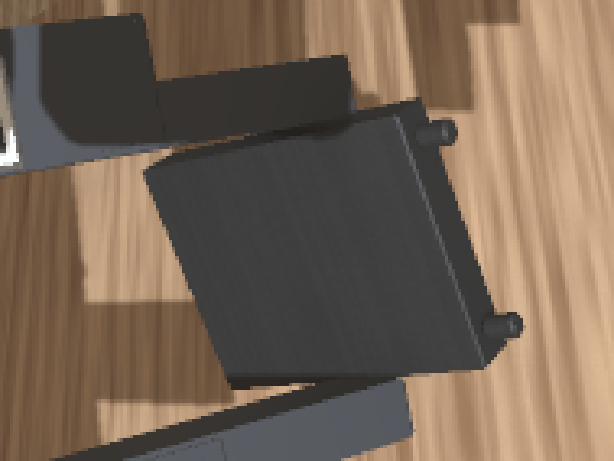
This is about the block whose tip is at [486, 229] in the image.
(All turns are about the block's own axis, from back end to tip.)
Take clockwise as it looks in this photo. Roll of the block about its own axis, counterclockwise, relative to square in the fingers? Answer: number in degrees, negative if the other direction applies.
15
